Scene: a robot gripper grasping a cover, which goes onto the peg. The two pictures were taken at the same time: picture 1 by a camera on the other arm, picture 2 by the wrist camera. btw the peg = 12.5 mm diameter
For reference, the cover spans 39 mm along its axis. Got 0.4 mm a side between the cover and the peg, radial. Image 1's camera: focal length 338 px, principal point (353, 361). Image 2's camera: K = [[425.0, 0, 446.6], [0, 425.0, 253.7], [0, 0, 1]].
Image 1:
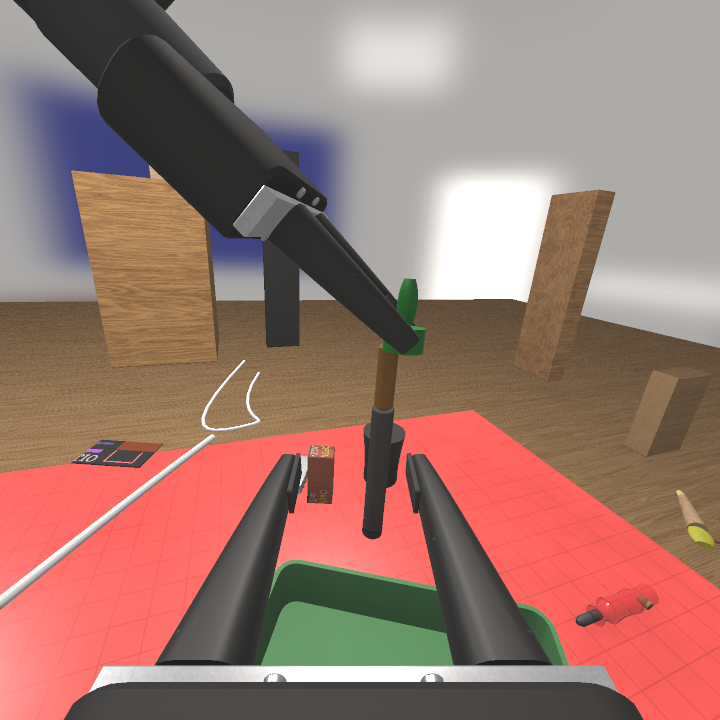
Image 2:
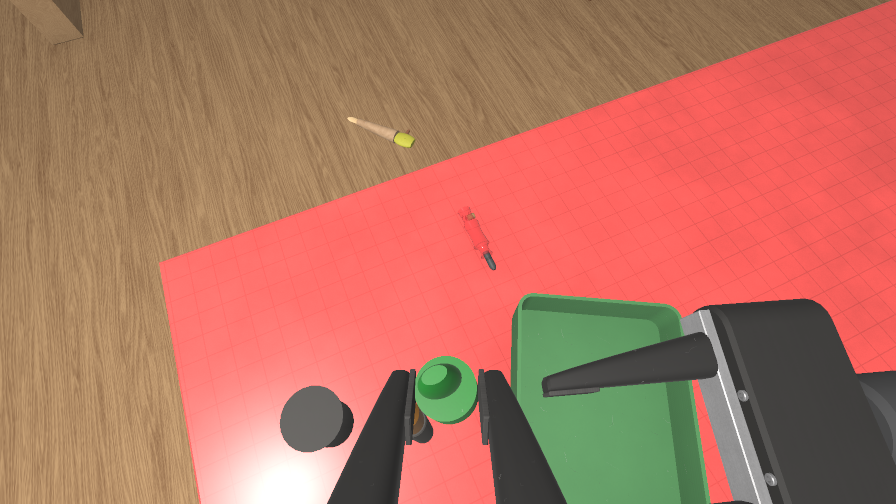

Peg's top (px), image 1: (389, 343)
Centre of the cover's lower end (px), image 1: (402, 351)
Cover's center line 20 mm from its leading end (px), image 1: (406, 315)
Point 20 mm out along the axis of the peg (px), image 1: (392, 311)
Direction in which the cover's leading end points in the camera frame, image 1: [-0.07, 0.97, 0.22]
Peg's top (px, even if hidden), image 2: (402, 412)
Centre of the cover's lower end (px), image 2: (449, 392)
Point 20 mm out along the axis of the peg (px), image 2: (396, 407)
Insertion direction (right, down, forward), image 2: [0.00, 0.43, 0.90]
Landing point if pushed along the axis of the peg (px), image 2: (449, 393)
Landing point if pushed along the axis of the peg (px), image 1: (402, 353)
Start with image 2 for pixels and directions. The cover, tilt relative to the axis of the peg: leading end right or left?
Right
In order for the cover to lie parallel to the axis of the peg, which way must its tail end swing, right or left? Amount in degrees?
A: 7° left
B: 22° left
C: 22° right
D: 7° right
D
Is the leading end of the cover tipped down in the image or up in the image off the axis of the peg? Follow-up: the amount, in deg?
0°
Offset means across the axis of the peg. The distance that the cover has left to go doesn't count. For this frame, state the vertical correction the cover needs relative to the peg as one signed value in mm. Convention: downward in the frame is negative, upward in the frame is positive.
-6.9 mm
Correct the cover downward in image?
Yes
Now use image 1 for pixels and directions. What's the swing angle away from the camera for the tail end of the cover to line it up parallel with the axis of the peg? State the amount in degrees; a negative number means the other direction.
-7
